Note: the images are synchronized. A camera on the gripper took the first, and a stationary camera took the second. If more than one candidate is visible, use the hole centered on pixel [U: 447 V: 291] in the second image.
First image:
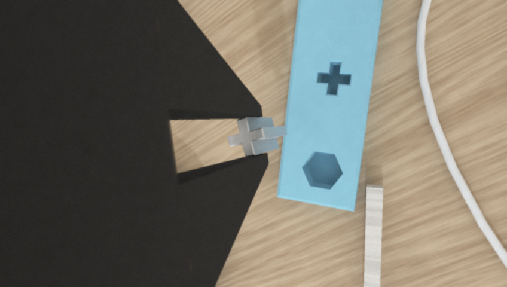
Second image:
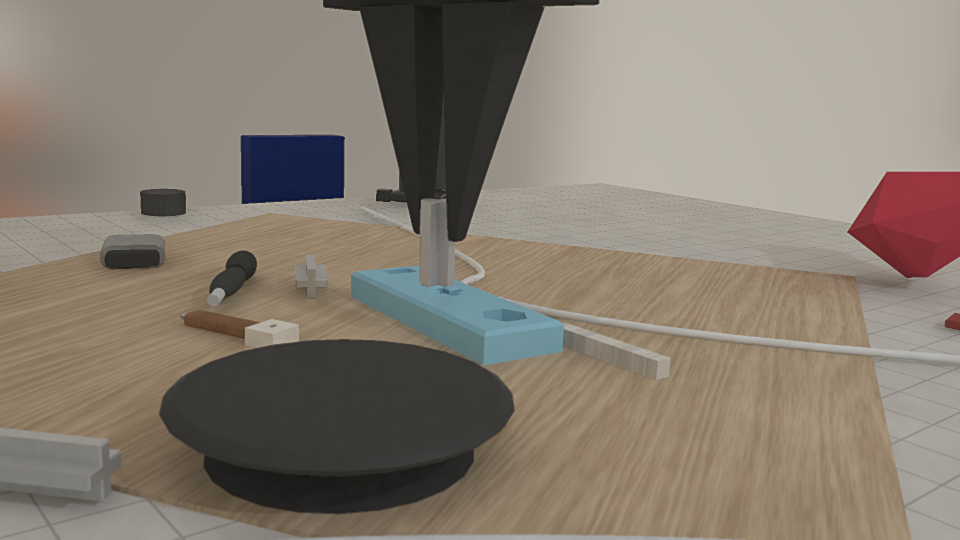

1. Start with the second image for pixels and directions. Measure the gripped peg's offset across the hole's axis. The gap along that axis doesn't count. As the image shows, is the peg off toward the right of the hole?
No
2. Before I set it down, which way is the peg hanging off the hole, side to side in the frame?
Left
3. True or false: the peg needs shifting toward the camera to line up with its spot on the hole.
False
